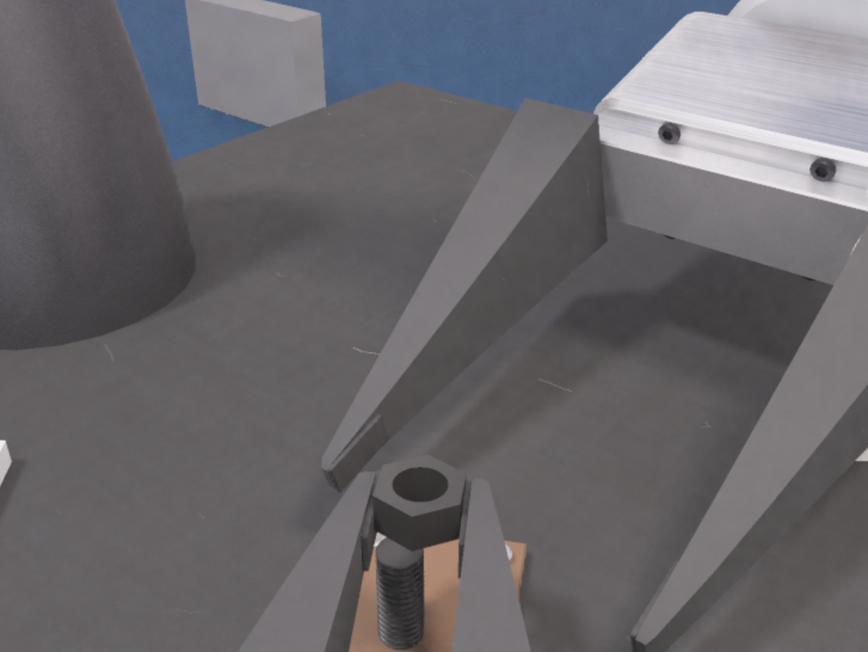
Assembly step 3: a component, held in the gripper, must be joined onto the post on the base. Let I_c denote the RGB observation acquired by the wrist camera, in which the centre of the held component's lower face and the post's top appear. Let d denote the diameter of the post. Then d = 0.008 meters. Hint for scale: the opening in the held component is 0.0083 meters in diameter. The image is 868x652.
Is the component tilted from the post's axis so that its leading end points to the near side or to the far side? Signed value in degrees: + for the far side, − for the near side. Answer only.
-2
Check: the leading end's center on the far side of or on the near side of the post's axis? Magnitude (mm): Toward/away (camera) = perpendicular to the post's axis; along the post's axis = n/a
3 mm to the near side
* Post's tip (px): (399, 550)
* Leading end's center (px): (420, 519)
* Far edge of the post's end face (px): (399, 533)
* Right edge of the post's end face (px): (423, 549)
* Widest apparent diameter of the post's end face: 48 px
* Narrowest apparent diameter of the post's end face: 34 px
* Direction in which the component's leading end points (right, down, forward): [-0.02, 0.87, 0.50]
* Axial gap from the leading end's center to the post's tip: 9 mm
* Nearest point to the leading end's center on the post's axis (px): (398, 505)
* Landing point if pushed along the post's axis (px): (420, 564)
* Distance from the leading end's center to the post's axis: 5 mm
